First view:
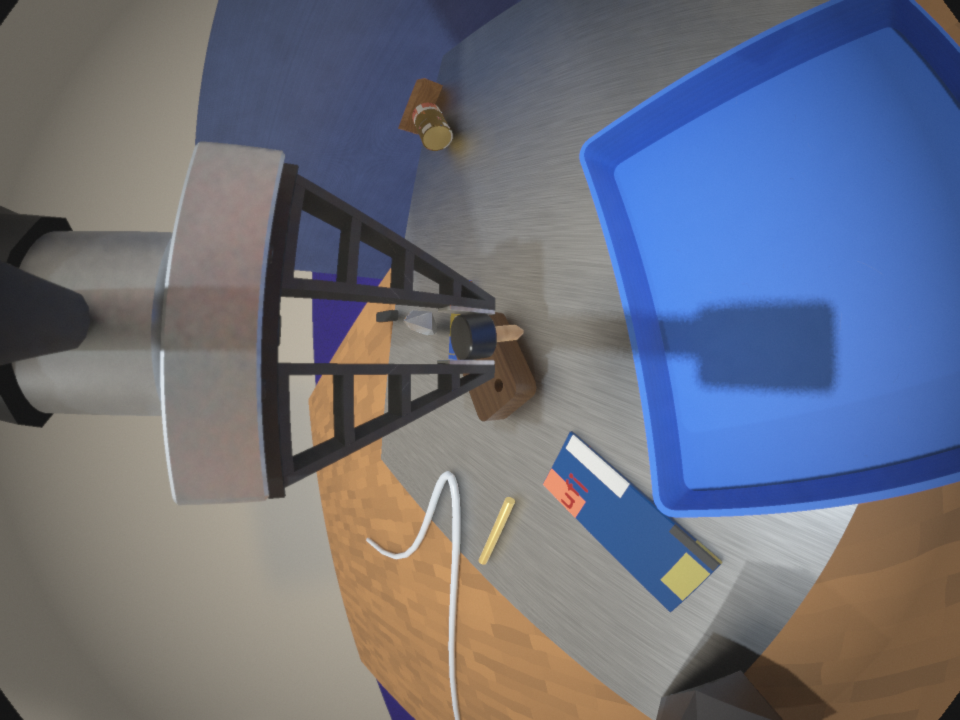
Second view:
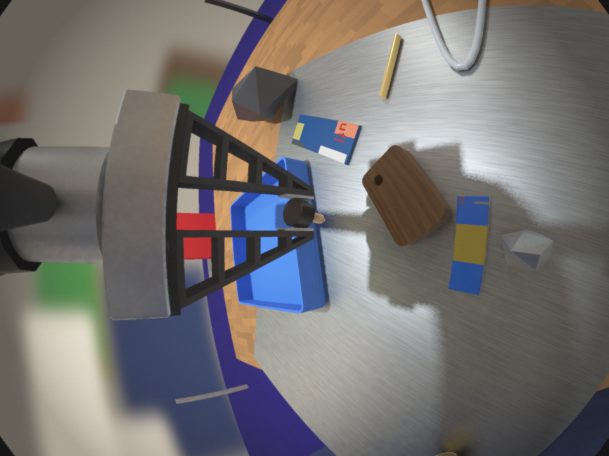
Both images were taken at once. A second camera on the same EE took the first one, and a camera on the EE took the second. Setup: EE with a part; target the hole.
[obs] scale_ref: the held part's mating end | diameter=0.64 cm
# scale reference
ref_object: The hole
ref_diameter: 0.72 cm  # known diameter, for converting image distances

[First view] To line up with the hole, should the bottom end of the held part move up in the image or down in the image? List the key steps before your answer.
Tip at [522, 331], hole at [498, 385]
Gap along the axis ≈ 16.0 mm
Pushed straight in, it lands at [547, 333]
Its miss has a component of 52.1 px up in the image
Scale that way ≈ 2.03 px/mm
Offset = 52.1 / 2.03 = 25.7 mm
Answer: down
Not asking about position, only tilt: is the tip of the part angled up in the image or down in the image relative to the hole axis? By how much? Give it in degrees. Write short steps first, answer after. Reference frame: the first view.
Tip at [522, 331]
30 mm back along its center line: [460, 338]
If it were straight, that would be at [464, 326]
The difference has a component of 10.6 px down in the image
At about 2.62 px/mm, that's 10.6 / 2.62 = 4.0 mm
Its back end leans asin(4.0 / 30) = 8° that way, so its tip points up in the image
Answer: up, 8°
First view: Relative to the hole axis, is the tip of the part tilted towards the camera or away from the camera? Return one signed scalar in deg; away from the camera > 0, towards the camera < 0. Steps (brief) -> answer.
If it were straight, the part would be seen about 47° from end-on
It's seen about 53° from end-on
Its back end leans 53 - 47 = 6° away from the camera, so its tip points towards the camera
Answer: -6
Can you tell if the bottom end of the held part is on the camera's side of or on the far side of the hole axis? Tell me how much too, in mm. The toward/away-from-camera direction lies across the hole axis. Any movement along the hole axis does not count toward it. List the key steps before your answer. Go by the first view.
The first view: tip at [522, 331], hole at [498, 385]
The second view: tip at [324, 220], hole at [378, 180]
Let g be the gap along the axis, d the offset away from the first view's camera, and s the offset downward in the first view
s ≈ -25.6 mm
In the first view it looks -11.3 mm out along the axis: 0.77 g + 0.63 d + 0.05 s = -11.3
In the second view it looks 28.6 mm out along the axis: 0.6 g - 0.75 d + 0.28 s = 28.6
Solving: g = 15.7 mm, d = -35.1 mm
Answer: camera's side, 35.1 mm
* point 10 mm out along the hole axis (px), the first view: [483, 386]
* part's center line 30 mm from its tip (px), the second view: [291, 211]
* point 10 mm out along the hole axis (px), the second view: [368, 177]
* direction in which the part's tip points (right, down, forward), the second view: [0.71, 0.15, 0.69]
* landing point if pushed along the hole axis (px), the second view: [340, 220]
